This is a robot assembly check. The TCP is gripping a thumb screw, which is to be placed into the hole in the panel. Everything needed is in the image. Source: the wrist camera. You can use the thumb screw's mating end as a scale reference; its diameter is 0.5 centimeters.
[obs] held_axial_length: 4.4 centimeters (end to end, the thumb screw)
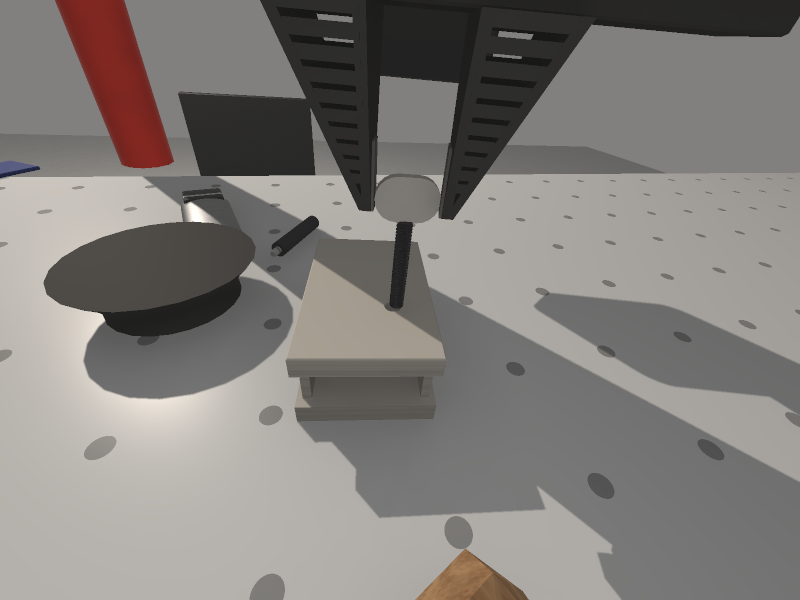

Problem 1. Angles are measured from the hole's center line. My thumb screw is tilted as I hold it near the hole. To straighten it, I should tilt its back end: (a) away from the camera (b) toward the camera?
a
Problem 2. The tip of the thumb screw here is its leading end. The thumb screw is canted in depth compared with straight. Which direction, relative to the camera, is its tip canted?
Away from the camera
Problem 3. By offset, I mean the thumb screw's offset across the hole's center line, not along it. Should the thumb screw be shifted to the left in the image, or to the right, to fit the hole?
It should be shifted to the left.
